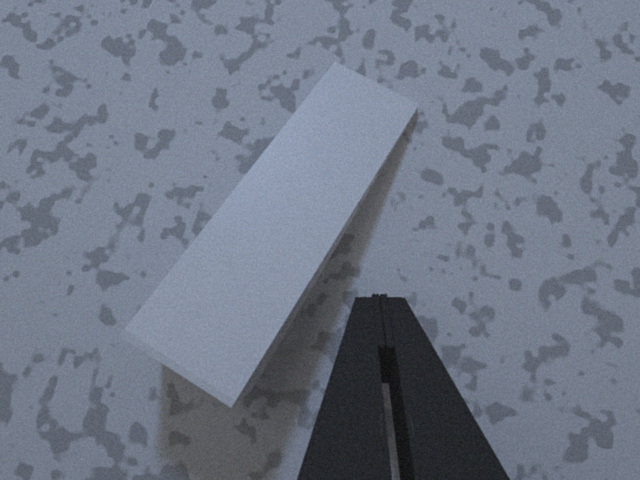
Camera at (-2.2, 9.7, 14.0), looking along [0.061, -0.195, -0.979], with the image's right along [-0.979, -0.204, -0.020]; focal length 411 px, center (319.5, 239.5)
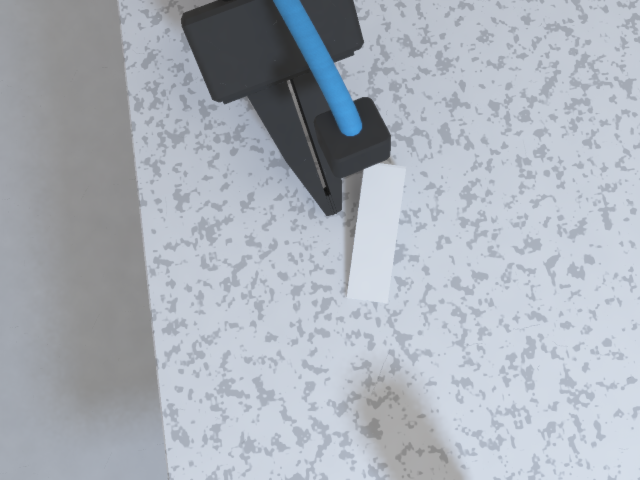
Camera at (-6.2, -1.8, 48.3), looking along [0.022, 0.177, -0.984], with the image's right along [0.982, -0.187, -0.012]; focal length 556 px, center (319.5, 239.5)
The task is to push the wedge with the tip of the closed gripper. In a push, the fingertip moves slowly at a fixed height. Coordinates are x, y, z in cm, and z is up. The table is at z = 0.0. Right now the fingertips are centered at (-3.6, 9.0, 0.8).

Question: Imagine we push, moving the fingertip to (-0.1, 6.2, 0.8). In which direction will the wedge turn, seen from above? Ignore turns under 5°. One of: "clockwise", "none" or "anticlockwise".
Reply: anticlockwise
